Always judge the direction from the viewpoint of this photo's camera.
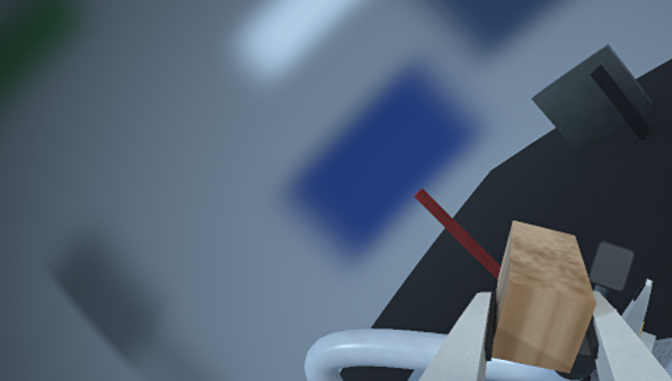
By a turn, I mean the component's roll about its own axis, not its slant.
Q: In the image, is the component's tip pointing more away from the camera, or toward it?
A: away
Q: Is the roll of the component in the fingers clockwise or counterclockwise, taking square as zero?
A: clockwise
